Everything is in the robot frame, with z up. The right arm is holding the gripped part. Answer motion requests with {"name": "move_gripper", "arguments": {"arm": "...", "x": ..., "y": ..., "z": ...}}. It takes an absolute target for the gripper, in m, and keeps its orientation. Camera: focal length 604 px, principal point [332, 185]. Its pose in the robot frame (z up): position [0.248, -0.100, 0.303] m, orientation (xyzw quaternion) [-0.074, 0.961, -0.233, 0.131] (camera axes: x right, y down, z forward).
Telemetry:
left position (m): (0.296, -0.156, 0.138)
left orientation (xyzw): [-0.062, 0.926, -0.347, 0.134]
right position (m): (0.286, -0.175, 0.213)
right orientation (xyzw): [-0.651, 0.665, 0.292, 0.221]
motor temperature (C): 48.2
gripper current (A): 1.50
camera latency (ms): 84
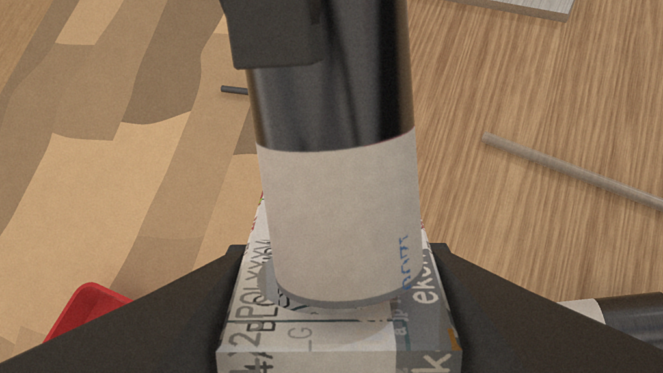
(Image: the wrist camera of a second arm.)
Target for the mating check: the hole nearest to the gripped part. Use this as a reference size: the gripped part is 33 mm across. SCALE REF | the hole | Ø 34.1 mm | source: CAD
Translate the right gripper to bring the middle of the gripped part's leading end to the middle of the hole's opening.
{"name": "move_gripper", "arguments": {"arm": "right", "x": 0.295, "y": -0.177, "z": 0.201}}
